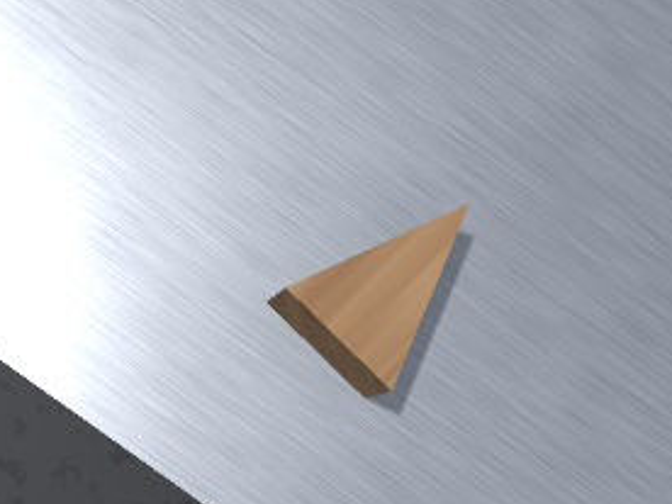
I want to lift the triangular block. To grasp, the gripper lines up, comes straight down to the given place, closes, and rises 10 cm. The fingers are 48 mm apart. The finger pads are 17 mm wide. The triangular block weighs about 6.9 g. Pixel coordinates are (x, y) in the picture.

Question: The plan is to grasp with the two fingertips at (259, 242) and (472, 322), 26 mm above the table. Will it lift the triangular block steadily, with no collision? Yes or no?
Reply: No
